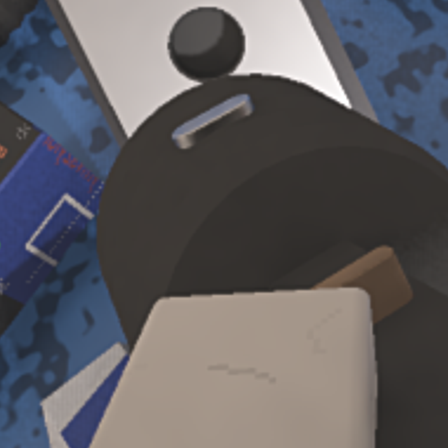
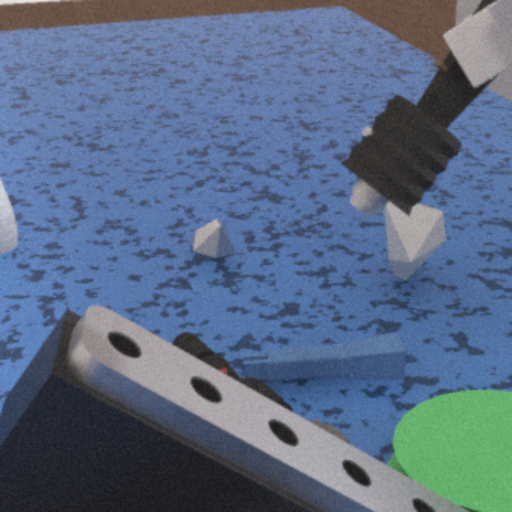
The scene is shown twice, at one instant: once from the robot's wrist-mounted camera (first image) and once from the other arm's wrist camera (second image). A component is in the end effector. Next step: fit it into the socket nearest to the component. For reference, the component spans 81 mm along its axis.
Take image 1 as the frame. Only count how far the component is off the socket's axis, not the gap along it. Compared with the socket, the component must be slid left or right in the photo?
Left
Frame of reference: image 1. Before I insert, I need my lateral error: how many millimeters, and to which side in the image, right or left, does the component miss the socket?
2 mm, right
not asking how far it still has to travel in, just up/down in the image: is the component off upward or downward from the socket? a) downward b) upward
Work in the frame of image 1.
a
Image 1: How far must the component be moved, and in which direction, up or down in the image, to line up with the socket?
3 mm up
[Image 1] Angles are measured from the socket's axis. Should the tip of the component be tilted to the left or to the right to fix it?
The tip should be tilted to the right.
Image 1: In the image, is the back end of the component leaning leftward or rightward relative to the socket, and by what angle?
Rightward, 11.8°
